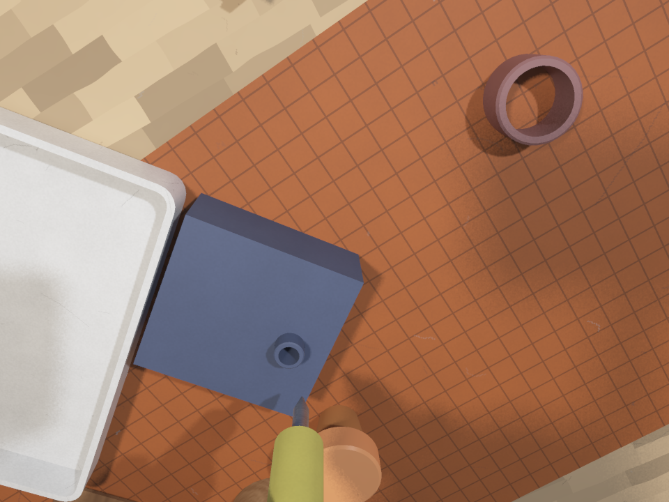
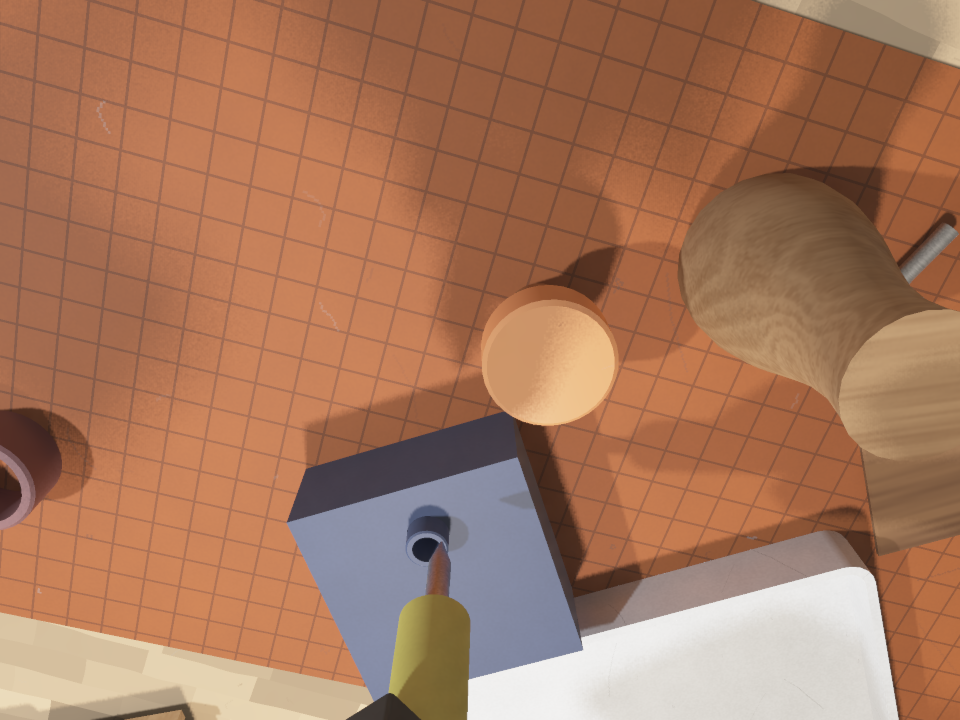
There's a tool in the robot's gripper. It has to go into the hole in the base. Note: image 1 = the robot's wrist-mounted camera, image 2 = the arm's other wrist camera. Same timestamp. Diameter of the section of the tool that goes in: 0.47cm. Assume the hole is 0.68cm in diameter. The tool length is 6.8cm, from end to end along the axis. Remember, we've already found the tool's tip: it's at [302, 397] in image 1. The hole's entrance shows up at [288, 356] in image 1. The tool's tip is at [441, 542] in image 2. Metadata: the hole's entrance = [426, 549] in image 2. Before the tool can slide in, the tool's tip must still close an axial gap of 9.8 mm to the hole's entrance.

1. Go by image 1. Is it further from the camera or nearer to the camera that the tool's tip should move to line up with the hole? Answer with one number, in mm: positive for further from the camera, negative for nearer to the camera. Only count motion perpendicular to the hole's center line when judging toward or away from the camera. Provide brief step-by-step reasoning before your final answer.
Image 1: leading end at [302, 397], hole at [288, 356]
Image 2: leading end at [441, 542], hole at [426, 549]
Let g be the gap along the axis, d the offset away from image 1's camera, and s the offset to the right in image 1
s ≈ 4.9 mm
In image 1 it looks 12.2 mm out along the axis: 0.53 g + 0.85 d - 0.02 s = 12.2
In image 2 it looks -1.7 mm out along the axis: 0.59 g - 0.53 d - 0.61 s = -1.7
Solving: g = 9.7 mm, d = 8.4 mm
Answer: -8.4

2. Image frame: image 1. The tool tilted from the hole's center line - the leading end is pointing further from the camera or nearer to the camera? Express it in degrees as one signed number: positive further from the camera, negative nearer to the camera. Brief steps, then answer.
If it were straight, the tool would be seen about 36° from end-on
It's seen about 33° from end-on
Its rear end leans 36 - 33 = 3° nearer to the camera, so its leading end points further from the camera
Answer: +3

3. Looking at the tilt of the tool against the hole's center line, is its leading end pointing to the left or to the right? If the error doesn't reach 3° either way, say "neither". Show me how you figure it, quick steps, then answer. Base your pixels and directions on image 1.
Leading end at [302, 397]
30 mm back along its center line: [297, 462]
If it were straight, that would be at [299, 466]
The difference has a component of 1.8 px to the left
At about 3.84 px/mm, that's 1.8 / 3.84 = 0.5 mm
Its rear end leans asin(0.5 / 30) = 1° that way, so its leading end points to the right
Answer: neither
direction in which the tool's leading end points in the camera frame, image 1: [-0.02, -0.32, 0.95]
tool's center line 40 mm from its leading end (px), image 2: [428, 692]
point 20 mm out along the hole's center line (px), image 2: [422, 608]
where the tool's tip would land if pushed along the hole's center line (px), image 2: [442, 516]
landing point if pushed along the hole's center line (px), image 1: [302, 379]

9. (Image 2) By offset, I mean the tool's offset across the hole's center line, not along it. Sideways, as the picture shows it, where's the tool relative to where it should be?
Too far right
